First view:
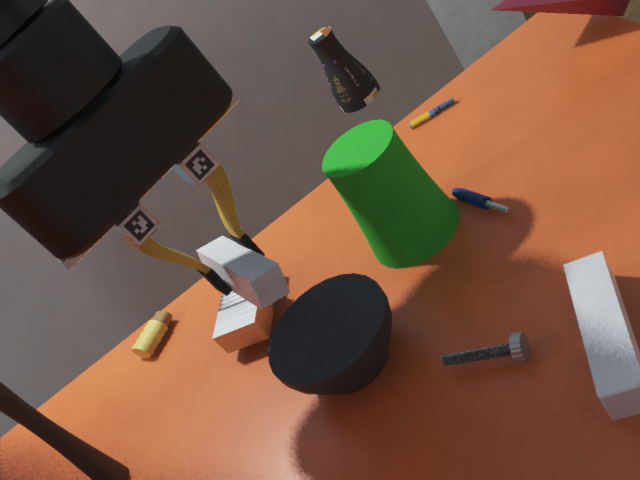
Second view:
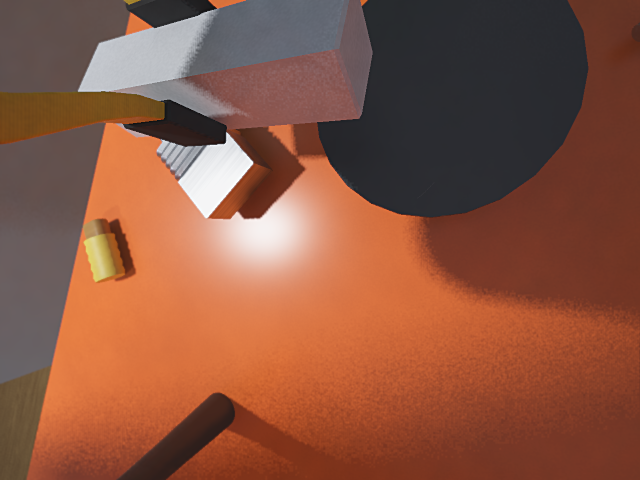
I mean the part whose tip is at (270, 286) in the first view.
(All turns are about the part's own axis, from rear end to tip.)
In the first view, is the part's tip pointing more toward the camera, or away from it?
Toward

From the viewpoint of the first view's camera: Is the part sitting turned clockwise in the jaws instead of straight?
Yes
